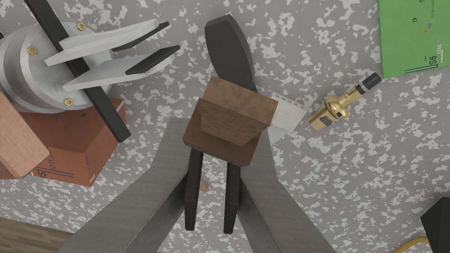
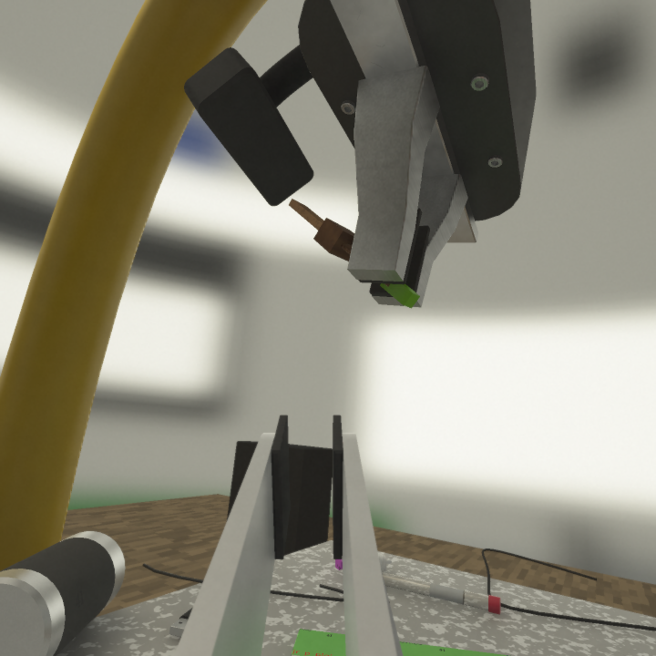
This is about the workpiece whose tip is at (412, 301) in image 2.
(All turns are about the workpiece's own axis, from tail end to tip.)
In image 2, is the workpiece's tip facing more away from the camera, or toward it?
toward
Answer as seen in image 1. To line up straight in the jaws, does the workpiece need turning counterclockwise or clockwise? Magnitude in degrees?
16° counterclockwise
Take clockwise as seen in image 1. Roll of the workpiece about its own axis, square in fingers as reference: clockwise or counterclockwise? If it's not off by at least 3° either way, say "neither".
clockwise
